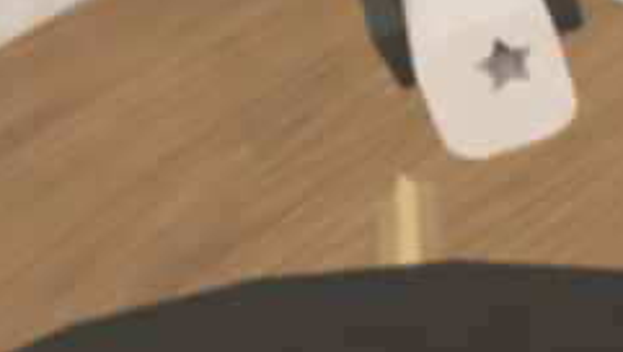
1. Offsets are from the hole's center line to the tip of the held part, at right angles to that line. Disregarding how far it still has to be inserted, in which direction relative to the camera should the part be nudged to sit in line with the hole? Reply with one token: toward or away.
toward
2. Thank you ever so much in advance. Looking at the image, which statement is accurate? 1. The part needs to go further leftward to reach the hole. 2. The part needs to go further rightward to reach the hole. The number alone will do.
2
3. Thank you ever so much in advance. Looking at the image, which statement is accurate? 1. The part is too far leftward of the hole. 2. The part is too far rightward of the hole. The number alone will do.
1
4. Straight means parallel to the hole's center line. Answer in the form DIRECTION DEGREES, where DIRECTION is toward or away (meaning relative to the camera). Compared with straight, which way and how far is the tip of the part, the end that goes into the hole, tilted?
away 17
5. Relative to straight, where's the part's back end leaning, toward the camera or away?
It's leaning toward the camera.
